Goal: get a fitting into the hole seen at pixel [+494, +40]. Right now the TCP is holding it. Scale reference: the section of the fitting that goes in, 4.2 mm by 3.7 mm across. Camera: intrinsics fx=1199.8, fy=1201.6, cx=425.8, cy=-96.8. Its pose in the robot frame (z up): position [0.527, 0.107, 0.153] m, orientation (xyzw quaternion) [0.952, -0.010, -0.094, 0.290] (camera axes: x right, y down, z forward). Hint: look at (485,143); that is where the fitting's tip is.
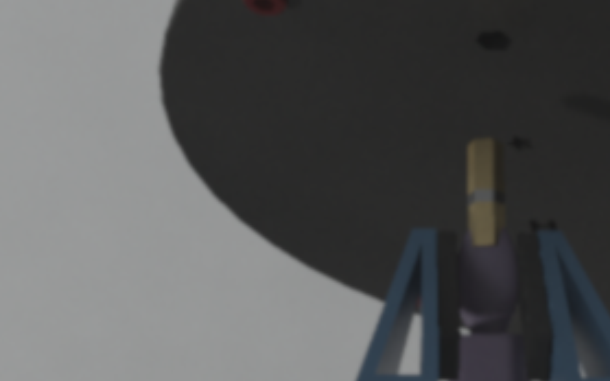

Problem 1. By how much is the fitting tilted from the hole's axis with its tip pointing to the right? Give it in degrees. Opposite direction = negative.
-7
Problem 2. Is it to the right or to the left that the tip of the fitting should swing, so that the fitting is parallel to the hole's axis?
Right
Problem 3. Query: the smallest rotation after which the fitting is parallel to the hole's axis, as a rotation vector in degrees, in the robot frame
[-11, -5, -1]
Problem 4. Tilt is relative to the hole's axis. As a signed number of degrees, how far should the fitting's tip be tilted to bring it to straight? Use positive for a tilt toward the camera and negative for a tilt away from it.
-10°
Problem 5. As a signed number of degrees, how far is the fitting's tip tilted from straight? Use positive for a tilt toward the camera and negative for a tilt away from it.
+10°
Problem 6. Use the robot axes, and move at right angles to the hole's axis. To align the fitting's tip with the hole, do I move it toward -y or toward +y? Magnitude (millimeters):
+y, 8.3 mm
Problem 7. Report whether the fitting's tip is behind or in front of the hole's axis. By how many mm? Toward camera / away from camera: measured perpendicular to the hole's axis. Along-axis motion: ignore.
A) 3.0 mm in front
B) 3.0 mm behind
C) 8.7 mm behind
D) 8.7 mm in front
C
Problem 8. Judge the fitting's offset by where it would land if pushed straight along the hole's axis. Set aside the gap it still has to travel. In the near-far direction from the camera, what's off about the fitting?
It's too far from the camera.
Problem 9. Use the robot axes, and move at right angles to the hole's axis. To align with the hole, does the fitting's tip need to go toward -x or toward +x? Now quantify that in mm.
+x, 0.8 mm
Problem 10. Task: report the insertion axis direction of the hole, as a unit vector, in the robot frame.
[-0.02, 0.26, -0.97]
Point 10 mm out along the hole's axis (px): (486,114)
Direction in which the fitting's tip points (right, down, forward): [0.01, -0.86, 0.51]
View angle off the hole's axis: 56°
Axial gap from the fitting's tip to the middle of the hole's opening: 8.7 mm
